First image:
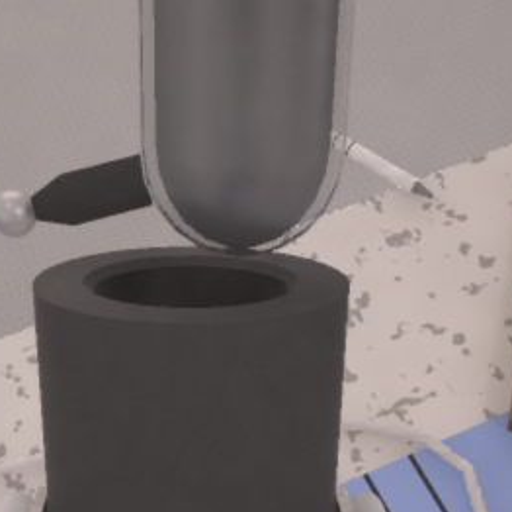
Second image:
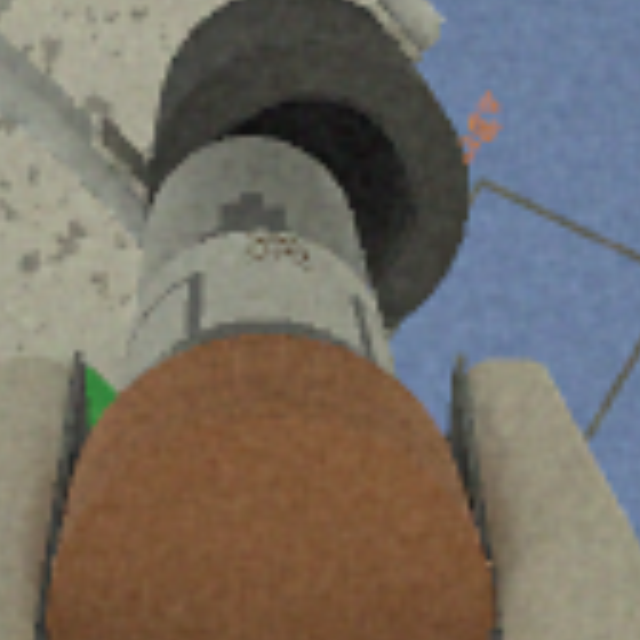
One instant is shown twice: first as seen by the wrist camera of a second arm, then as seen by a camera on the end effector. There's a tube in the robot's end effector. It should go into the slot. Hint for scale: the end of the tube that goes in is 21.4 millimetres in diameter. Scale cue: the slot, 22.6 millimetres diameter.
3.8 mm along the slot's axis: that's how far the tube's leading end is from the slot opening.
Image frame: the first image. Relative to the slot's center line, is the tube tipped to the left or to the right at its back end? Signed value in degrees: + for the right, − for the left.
0.3
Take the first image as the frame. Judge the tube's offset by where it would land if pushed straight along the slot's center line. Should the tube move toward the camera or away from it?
away
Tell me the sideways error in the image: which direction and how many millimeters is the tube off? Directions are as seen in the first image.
Right, 5 mm
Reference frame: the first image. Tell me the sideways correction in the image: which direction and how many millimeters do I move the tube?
Left, 5 mm
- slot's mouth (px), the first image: [191, 279]
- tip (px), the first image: [240, 252]
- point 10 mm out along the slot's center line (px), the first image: [191, 188]
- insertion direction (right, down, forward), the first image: [0.00, 0.91, 0.42]
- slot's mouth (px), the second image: [307, 200]
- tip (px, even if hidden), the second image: [248, 213]
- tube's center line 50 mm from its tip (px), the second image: [257, 375]
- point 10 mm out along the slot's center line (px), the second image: [312, 224]
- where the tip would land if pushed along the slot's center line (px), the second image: [248, 204]
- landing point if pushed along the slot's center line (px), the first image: [239, 287]
